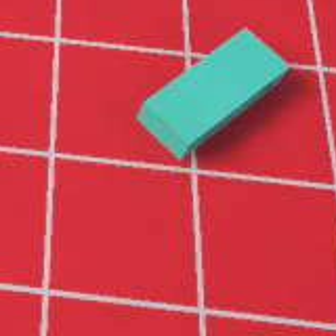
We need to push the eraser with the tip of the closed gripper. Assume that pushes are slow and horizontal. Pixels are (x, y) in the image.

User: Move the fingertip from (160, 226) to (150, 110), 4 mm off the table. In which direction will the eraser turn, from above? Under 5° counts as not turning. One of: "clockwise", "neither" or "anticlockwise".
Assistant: clockwise
